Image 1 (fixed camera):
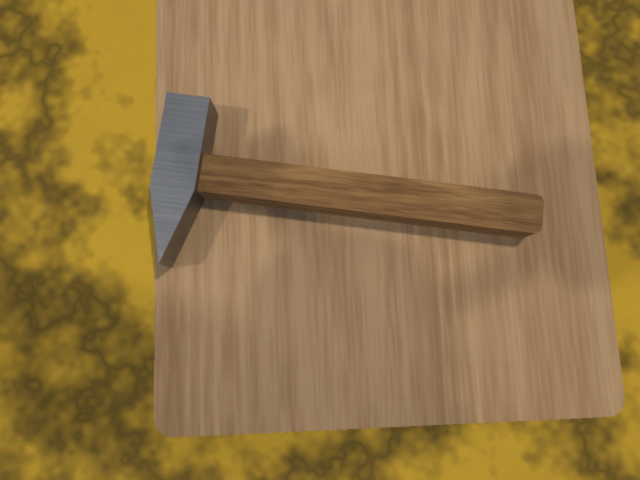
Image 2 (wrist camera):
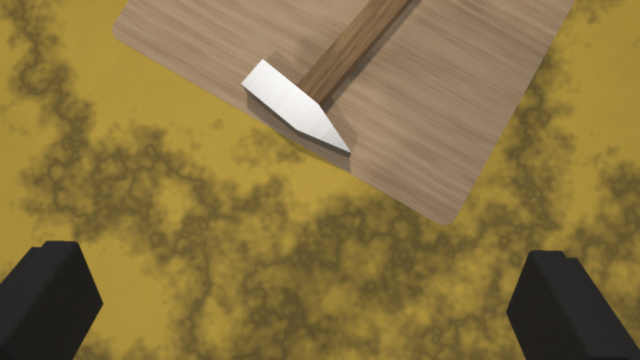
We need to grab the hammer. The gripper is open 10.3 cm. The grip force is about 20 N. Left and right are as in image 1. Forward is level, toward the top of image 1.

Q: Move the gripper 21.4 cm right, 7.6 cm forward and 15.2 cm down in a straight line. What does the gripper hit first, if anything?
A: Nothing
